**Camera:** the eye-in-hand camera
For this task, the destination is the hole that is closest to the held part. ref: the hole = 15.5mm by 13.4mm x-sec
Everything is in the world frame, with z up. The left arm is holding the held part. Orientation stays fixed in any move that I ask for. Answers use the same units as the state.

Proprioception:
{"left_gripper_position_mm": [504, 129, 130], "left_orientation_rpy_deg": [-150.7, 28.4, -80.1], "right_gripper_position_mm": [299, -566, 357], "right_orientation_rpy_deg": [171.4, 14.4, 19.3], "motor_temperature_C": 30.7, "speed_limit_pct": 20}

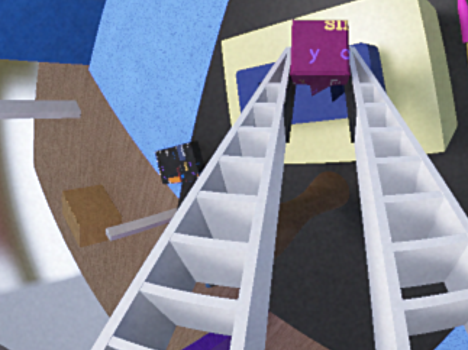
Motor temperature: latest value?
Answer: 30.7 C

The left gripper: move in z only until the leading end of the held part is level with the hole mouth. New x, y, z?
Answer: [504, 129, 116]
